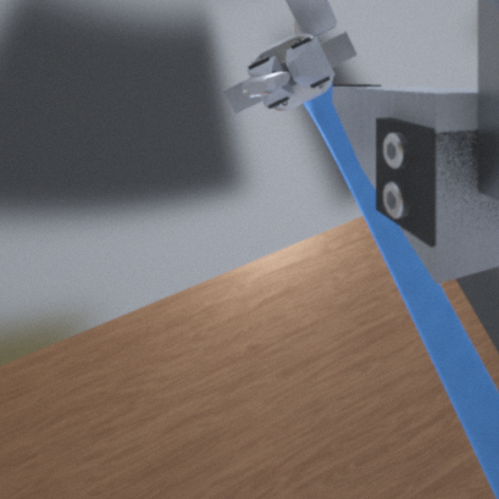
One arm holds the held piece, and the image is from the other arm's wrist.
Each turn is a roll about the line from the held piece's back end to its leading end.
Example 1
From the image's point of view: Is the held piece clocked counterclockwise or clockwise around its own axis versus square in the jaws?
Clockwise
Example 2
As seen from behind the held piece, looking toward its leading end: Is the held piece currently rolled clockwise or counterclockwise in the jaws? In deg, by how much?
Counterclockwise, 17 degrees
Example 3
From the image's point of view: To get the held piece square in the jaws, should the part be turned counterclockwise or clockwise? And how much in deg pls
Counterclockwise, 17 degrees
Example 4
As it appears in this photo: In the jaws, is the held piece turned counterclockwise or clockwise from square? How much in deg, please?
Clockwise, 17 degrees
